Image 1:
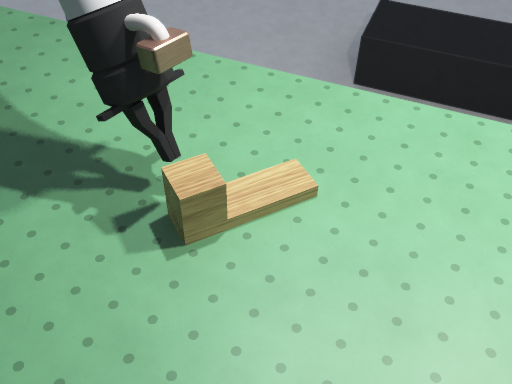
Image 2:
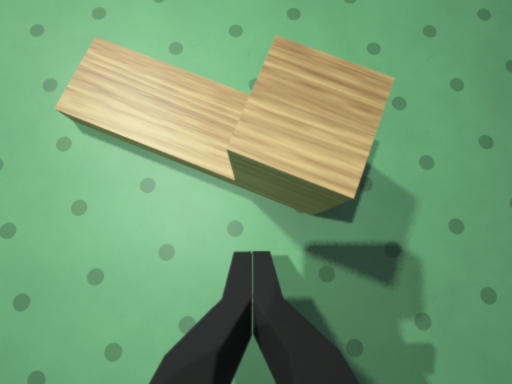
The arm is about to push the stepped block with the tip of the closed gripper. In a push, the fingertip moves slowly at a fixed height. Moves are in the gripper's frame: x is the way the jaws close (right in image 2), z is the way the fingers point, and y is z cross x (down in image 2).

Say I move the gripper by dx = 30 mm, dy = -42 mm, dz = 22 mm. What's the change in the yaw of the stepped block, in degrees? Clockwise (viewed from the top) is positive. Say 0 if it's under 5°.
-20
